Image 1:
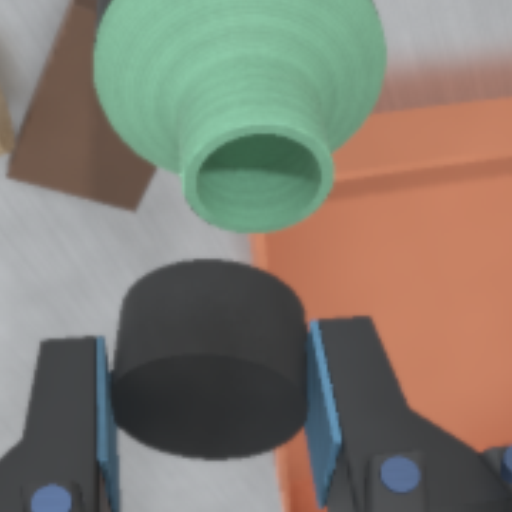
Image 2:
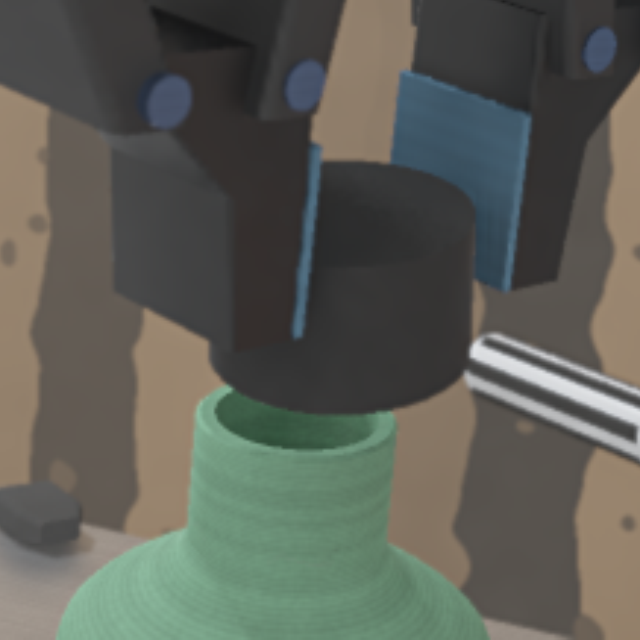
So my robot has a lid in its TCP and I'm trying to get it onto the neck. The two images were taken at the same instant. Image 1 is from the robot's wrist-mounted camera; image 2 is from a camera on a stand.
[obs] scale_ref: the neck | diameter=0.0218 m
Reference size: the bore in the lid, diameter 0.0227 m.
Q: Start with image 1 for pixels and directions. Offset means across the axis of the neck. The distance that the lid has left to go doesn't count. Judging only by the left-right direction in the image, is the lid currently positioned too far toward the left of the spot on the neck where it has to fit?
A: Yes

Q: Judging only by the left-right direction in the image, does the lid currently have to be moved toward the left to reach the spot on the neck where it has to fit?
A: No

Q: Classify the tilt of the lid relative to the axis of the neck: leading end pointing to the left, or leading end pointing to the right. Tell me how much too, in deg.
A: right, 6 degrees

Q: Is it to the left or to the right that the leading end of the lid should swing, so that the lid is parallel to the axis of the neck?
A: left

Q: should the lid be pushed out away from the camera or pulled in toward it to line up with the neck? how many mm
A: pulled in toward the camera, 13 mm

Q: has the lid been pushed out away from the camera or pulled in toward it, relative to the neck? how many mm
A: pushed out away from the camera, 13 mm
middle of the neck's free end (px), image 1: (258, 182)
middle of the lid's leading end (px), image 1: (213, 319)
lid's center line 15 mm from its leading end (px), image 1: (207, 409)
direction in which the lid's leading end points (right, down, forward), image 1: [0.06, -0.80, 0.59]
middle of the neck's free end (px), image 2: (297, 414)
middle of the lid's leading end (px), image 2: (340, 353)
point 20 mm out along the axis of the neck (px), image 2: (312, 238)
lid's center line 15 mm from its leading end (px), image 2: (342, 215)
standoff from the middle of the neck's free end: 13 mm
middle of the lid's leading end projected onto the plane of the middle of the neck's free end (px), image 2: (329, 477)
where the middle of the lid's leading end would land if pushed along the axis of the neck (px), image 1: (207, 250)

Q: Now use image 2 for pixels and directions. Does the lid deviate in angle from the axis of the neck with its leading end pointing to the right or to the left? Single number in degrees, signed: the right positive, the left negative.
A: 4
